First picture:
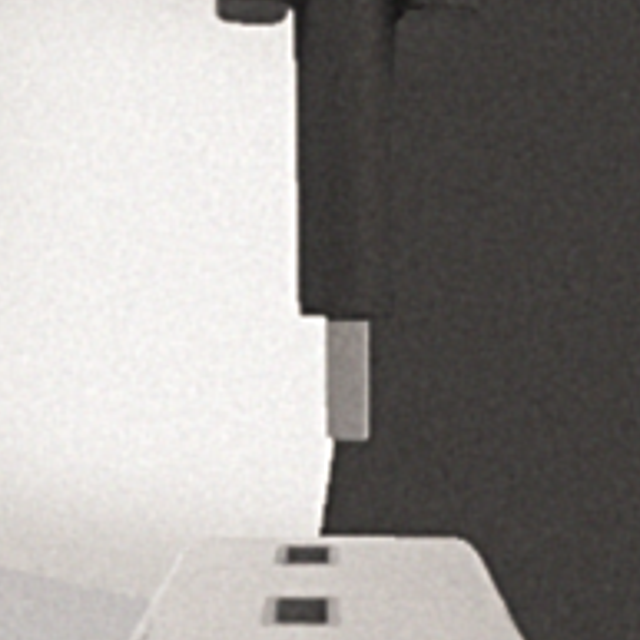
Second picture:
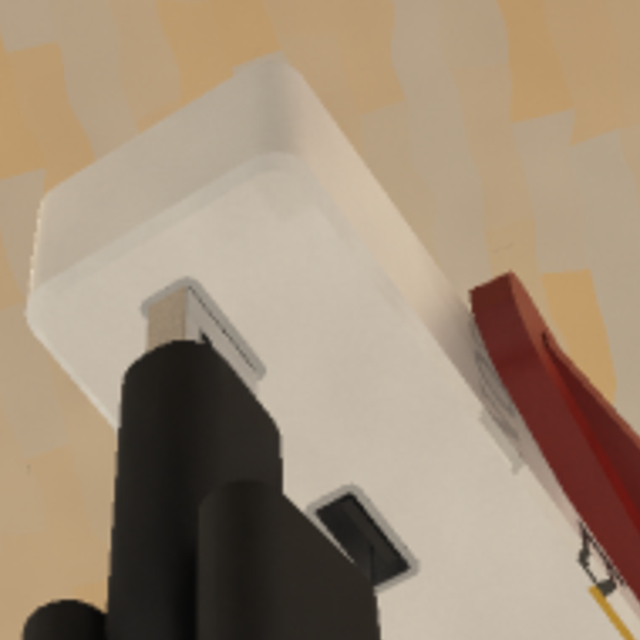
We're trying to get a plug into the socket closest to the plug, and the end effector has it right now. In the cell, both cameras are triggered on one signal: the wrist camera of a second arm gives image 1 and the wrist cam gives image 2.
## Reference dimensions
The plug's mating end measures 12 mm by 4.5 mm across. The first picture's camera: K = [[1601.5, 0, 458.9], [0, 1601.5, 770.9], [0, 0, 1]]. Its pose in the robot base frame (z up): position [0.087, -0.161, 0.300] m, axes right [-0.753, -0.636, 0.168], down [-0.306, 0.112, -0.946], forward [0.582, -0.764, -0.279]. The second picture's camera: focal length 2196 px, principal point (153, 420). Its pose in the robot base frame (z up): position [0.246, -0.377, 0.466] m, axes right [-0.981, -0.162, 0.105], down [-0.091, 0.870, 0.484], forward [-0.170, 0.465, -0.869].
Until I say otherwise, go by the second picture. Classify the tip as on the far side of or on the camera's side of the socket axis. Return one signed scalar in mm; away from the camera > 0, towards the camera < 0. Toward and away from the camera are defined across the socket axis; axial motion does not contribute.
-7.4
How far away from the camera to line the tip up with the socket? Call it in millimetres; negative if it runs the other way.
+7.4
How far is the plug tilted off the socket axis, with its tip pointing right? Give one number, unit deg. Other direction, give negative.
0
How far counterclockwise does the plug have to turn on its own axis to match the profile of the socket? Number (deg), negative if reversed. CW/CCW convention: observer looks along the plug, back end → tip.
0
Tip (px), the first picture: (345, 434)
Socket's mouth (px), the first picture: (307, 555)
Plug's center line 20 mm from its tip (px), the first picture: (344, 237)
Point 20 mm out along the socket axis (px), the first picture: (305, 359)
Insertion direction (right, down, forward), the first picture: [-0.02, 0.96, 0.29]
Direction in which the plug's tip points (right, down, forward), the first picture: [-0.02, 0.96, 0.29]
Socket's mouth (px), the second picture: (203, 340)
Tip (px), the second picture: (202, 340)
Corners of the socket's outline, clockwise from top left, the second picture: (149, 307), (188, 284), (257, 371), (218, 393)
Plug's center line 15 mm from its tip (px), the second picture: (201, 430)
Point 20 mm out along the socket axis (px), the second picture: (203, 454)
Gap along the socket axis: 12.0 mm
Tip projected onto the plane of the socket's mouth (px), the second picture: (203, 276)
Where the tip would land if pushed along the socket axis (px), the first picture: (346, 546)
